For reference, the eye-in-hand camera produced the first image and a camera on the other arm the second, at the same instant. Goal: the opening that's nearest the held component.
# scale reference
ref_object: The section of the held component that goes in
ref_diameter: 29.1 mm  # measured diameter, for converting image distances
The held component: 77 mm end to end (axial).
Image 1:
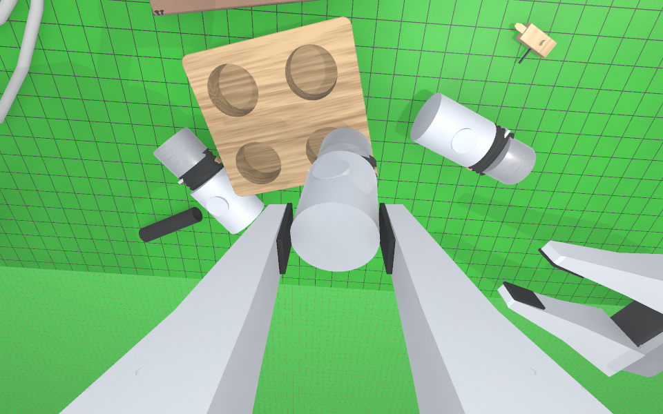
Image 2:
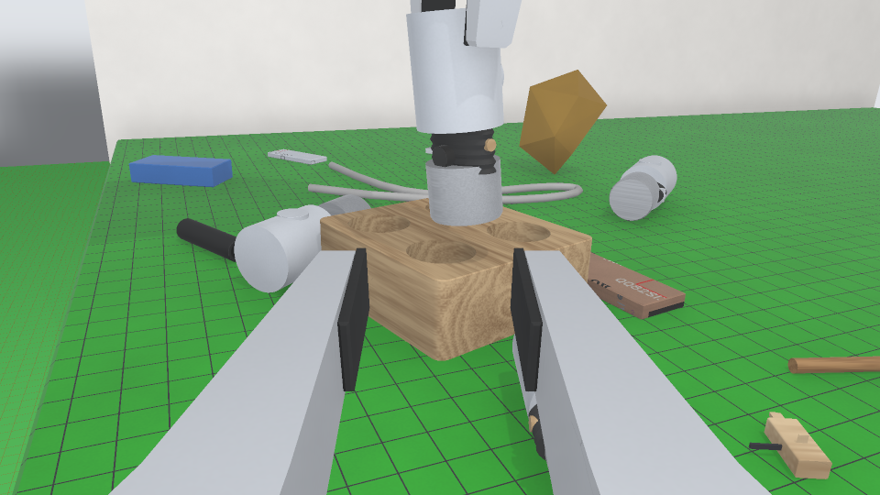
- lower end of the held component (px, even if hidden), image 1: (345, 151)
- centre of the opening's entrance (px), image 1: (329, 150)
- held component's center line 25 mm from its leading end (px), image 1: (343, 172)
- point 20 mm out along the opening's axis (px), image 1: (327, 161)
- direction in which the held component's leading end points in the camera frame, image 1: [0.08, -0.56, 0.83]
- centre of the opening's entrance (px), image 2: (441, 250)
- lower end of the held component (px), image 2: (466, 215)
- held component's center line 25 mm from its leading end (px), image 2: (462, 153)
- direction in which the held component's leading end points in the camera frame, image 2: [0.08, 0.94, 0.33]
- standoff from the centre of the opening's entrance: 1.78 cm
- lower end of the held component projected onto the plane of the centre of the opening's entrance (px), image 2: (465, 257)
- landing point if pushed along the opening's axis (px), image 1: (345, 141)

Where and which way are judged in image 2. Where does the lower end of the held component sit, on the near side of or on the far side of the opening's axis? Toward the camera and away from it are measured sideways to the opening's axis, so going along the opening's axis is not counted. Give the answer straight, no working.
near side

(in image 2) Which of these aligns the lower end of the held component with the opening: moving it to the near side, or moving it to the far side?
far side
